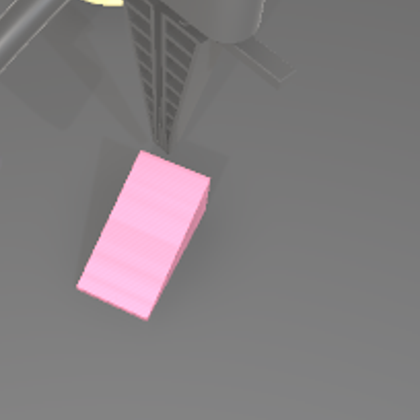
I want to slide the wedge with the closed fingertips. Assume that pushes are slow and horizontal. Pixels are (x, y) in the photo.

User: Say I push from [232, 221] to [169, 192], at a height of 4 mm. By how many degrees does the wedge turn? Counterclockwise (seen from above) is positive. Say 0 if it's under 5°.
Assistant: 37
